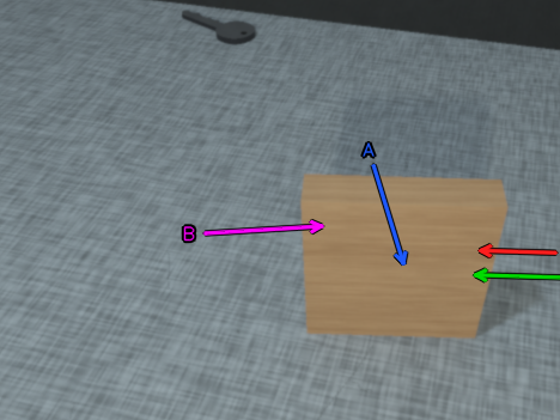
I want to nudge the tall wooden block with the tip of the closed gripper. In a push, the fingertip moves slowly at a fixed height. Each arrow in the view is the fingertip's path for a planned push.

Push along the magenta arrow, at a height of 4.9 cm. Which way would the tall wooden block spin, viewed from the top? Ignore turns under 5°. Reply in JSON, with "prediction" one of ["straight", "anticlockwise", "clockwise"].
{"prediction": "straight"}
